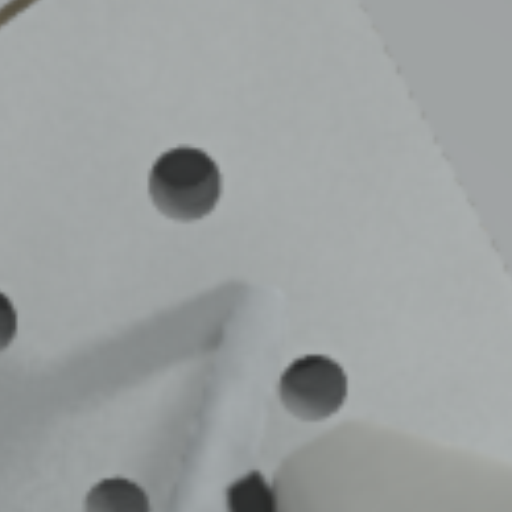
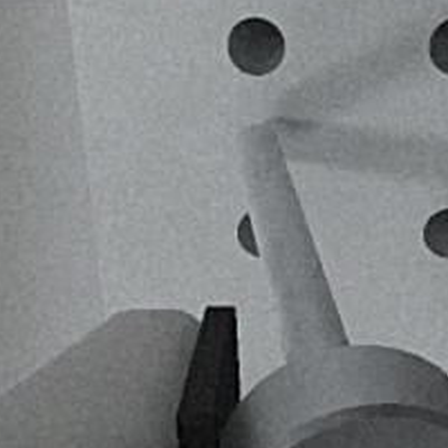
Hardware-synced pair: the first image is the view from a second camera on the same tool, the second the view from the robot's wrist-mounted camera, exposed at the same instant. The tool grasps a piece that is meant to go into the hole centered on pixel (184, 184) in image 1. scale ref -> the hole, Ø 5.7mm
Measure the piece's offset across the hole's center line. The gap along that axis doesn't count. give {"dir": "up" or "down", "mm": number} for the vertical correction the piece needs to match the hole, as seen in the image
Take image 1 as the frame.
{"dir": "up", "mm": 9.0}
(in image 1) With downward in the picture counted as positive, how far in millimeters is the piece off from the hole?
+9.0 mm
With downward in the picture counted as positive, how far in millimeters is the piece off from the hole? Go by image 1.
+9.0 mm
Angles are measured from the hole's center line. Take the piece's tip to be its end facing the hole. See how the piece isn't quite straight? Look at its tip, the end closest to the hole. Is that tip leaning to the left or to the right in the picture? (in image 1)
Right
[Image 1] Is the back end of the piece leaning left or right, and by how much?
Left, 8°
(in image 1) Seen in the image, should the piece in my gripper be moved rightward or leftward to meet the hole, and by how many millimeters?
Leftward, 6.1 mm
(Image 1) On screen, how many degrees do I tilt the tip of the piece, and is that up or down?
5°, down
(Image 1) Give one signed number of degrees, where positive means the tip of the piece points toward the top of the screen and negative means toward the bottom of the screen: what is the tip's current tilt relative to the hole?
5
